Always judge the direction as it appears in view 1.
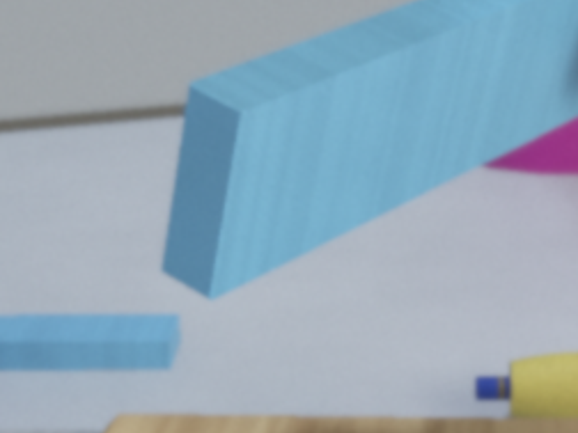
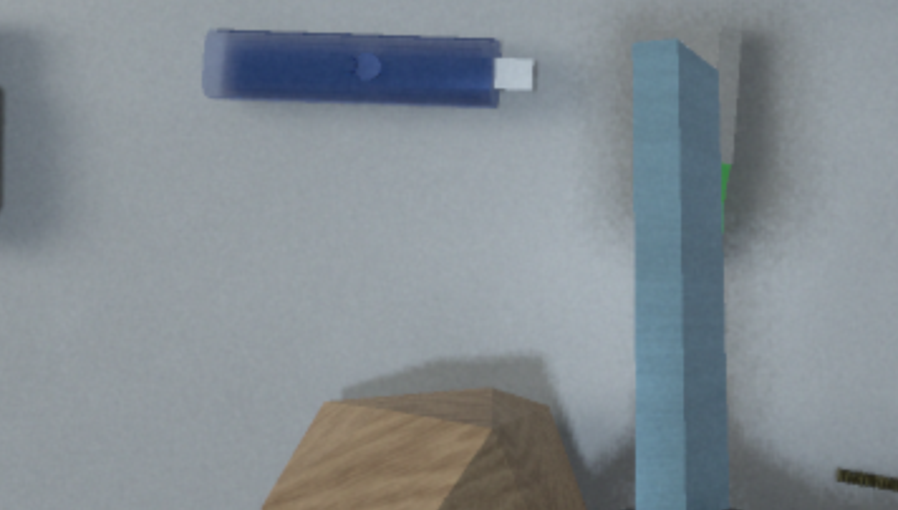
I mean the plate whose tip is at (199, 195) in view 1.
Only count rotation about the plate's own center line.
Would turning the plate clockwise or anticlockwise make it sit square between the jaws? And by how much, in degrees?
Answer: Anticlockwise, 18°
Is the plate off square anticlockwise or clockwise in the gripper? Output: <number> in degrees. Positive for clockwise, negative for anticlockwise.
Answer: 18
